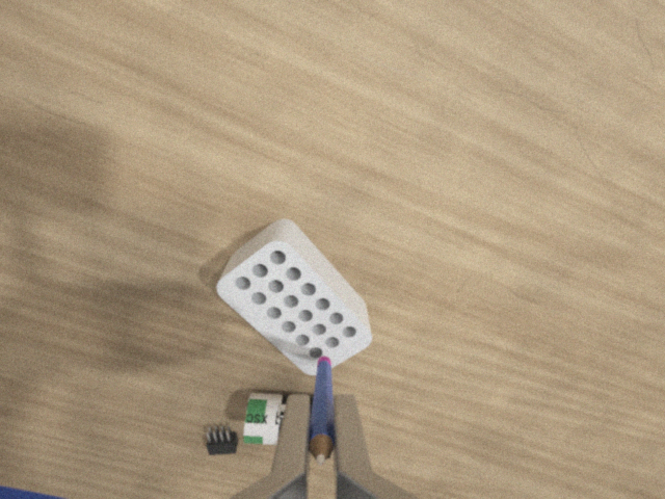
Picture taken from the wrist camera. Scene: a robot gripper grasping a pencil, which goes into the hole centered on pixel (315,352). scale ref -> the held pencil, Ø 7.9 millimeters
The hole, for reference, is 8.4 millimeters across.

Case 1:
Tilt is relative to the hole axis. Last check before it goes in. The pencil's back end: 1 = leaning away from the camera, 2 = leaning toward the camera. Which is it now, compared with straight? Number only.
2

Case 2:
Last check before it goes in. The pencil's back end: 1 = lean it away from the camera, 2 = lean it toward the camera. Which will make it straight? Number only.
1

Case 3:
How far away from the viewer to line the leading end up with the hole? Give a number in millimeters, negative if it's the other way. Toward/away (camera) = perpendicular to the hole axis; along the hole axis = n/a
0.3

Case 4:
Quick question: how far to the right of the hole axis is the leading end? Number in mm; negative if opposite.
5.1

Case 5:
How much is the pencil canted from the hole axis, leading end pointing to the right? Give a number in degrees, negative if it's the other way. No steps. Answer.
1

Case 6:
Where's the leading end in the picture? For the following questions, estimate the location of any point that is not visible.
(324, 362)

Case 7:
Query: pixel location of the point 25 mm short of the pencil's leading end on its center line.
(323, 373)

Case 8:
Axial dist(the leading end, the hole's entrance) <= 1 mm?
no

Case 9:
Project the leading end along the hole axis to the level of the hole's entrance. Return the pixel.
(324, 352)

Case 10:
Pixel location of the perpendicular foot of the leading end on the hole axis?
(315, 362)
